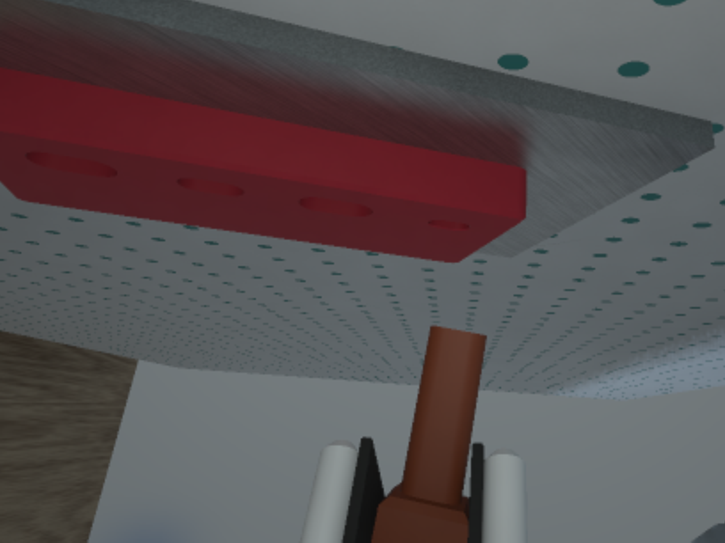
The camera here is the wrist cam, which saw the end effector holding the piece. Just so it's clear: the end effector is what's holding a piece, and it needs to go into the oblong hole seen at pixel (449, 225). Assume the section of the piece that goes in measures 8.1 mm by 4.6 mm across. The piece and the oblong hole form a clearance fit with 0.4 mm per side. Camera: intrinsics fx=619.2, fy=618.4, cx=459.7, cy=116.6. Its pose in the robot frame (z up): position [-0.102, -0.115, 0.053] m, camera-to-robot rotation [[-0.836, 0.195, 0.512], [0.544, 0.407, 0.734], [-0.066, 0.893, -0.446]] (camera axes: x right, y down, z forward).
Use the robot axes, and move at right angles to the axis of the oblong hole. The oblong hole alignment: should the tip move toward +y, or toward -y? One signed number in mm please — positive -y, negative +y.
-26.9
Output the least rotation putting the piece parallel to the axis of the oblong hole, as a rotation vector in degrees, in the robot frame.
[1, -8, 0]
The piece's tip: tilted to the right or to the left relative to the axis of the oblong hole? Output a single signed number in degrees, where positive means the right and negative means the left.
6
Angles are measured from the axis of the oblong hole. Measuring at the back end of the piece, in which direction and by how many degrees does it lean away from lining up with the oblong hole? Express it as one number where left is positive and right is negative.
+6°
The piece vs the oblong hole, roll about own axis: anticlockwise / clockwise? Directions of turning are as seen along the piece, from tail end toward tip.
Anticlockwise
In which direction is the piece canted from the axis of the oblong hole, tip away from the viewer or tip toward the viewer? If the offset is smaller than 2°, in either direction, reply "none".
Toward
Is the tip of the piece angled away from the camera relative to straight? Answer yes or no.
no
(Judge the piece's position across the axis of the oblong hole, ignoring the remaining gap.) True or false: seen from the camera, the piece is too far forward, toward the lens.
True
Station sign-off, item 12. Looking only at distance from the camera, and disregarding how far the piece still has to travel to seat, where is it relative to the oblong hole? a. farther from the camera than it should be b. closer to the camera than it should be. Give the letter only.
b
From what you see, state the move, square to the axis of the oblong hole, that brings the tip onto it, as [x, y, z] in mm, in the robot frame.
[22.0, 26.9, 0.0]
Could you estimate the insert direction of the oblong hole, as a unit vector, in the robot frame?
[0.00, 0.00, -1.00]
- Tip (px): (458, 330)
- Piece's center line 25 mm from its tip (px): (423, 536)
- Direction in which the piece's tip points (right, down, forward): [0.18, -0.92, 0.35]
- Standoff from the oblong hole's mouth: 25.3 mm
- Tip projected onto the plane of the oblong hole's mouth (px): (469, 163)
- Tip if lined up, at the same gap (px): (439, 354)
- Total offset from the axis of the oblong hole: 34.8 mm
